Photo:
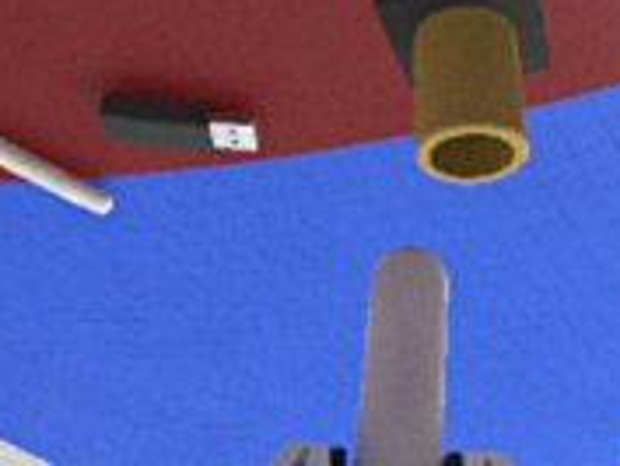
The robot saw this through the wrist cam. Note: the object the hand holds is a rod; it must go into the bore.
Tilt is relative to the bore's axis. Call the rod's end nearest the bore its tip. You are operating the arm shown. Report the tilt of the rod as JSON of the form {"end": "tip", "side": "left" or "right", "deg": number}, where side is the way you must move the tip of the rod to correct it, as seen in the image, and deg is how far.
{"end": "tip", "side": "left", "deg": 3}
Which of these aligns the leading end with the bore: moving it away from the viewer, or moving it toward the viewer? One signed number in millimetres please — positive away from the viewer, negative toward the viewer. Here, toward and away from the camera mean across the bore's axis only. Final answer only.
-4.6
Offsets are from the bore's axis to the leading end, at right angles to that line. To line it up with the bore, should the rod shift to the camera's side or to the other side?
the camera's side
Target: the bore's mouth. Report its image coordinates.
(471, 156)
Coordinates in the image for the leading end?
(411, 250)
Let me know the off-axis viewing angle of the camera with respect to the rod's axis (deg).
62°
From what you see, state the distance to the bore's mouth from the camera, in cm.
10.8 cm
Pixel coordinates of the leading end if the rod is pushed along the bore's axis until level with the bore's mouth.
(411, 178)
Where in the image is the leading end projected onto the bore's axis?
(476, 230)
